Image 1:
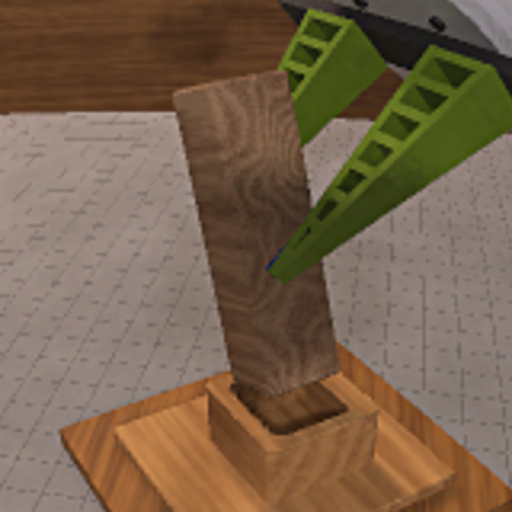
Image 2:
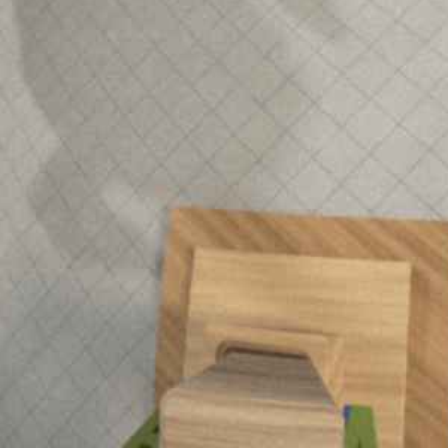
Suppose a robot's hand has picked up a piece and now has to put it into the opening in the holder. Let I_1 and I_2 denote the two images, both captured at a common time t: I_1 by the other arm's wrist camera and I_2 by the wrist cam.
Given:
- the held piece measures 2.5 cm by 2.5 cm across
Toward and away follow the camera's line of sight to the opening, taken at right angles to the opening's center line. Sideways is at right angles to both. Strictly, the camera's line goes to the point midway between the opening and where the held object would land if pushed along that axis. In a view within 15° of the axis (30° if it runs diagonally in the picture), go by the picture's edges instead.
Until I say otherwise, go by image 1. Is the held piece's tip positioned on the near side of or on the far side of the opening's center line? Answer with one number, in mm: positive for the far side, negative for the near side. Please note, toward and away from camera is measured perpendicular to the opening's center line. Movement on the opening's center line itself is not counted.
3.8
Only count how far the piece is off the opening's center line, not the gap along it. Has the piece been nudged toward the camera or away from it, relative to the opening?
Away from it
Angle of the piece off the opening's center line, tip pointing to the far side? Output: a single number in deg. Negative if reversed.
-15.5
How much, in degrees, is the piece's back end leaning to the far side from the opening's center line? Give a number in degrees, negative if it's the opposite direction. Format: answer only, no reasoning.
15.5
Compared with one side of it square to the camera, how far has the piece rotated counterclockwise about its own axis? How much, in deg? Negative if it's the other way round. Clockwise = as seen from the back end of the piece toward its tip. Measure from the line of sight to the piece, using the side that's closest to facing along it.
27.7
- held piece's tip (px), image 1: x=285, y=377
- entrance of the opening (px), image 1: x=291, y=395
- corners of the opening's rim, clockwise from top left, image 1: x=232, y=386, x=304, y=361, x=352, y=405, x=277, y=433
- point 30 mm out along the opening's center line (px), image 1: x=293, y=308
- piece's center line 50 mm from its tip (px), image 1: x=254, y=212
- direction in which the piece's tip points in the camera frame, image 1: [0.21, 0.90, 0.39]
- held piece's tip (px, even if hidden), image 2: x=268, y=399
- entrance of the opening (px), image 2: x=260, y=394
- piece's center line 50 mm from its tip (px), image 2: x=260, y=433
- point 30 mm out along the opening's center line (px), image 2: x=214, y=405
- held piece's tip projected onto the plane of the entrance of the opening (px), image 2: x=273, y=398
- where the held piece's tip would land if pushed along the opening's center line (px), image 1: x=285, y=387
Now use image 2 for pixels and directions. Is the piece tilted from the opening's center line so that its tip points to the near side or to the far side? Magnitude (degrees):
far side, 17.5°
